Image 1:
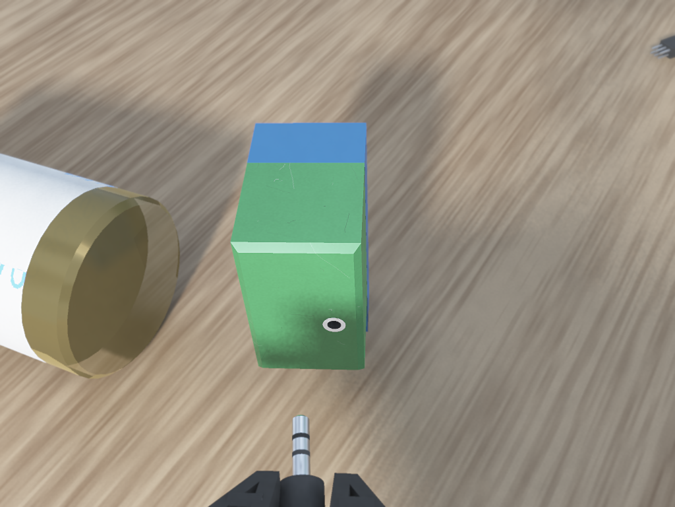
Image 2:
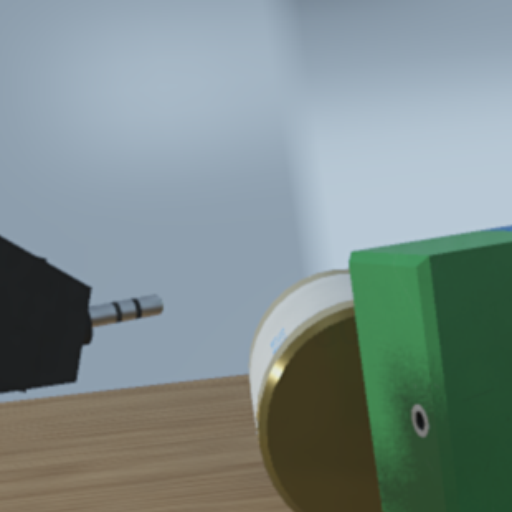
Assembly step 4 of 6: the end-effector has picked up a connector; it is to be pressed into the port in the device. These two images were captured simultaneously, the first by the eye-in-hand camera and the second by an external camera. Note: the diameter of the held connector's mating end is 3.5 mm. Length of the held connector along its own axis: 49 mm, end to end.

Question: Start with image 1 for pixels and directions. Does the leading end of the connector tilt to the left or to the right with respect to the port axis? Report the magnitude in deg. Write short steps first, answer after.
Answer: Leading end at (300, 417)
10 mm back along its center line: (301, 464)
If it were straight, that would be at (296, 464)
The difference has a component of 5.1 px to the right
At about 5.22 px/mm, that's 5.1 / 5.22 = 1.0 mm
Its tail end leans asin(1.0 / 10) = 6° that way, so its leading end points to the left
So: 6 degrees left
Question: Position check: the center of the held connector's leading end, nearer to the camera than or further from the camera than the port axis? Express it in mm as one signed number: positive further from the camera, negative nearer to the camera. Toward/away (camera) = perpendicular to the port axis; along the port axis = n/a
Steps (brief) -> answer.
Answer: Image 1: leading end at (300, 417), port at (334, 324)
Image 2: leading end at (160, 303), port at (420, 420)
Let g be the gap along the axis, d the offset away from image 1's camera, and s the offset to the right in image 1
s ≈ -6.0 mm
In image 1 it looks 19.0 mm out along the axis: 0.8 g + 0.59 d + 0.01 s = 19.0
In image 2 it looks -29.0 mm across the axis (down is positive): 0.94 d + 0.33 s = -29.0
Solving: g = 45.0 mm, d = -28.7 mm
So: -28.7
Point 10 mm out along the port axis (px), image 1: (332, 355)
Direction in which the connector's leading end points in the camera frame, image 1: [-0.04, -0.74, 0.67]
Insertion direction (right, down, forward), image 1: [0.05, -0.74, 0.67]
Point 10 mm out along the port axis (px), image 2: (373, 431)
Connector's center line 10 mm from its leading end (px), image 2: (104, 314)
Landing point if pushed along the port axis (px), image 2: (393, 264)
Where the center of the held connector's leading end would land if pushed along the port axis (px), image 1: (316, 252)
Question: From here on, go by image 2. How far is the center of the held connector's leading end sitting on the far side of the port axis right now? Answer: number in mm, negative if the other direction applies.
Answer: -2.0
